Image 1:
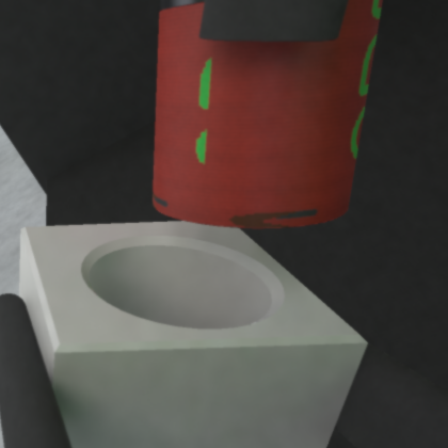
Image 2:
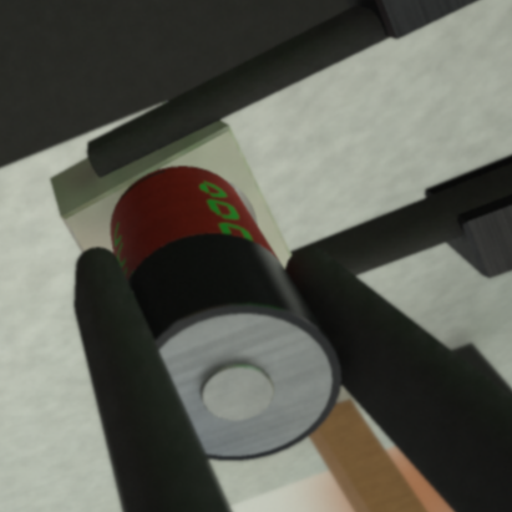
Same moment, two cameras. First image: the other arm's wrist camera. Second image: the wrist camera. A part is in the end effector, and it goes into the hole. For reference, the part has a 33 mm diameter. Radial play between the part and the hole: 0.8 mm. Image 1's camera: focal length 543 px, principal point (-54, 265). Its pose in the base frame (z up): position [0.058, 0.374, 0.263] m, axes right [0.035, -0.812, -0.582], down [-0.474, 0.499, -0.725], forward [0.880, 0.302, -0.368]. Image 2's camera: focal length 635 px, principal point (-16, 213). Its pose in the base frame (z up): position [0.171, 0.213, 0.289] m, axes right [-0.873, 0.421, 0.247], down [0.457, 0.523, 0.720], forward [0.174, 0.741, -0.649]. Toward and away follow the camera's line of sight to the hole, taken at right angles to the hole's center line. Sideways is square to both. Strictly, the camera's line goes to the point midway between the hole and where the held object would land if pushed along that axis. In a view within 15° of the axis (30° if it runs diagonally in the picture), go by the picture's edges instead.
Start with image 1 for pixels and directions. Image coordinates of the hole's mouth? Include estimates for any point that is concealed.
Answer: (177, 275)
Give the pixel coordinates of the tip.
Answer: (243, 204)
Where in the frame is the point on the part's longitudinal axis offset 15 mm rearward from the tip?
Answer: (250, 125)
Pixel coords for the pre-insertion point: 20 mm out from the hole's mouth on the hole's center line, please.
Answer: (193, 181)
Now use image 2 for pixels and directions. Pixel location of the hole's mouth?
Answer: (188, 238)
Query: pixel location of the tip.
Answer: (176, 226)
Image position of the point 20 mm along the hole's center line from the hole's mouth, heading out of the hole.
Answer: (211, 267)
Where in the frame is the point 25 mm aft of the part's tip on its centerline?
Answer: (195, 277)
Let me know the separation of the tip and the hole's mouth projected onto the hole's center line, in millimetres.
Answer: 14.0 mm
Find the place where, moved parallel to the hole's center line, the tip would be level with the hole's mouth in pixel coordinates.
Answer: (162, 209)
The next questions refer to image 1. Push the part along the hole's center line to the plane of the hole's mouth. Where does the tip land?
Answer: (228, 267)
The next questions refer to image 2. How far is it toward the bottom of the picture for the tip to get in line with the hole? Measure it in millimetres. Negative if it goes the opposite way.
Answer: 8.6
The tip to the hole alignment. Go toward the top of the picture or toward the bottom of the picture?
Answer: down
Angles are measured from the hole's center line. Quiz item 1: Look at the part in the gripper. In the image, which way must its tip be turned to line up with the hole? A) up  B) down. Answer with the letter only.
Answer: B
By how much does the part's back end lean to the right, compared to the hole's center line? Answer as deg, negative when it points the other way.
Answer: -5
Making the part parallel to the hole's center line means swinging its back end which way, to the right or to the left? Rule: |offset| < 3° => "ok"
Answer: right
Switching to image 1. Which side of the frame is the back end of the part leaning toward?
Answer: Left
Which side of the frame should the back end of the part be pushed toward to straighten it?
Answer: Right
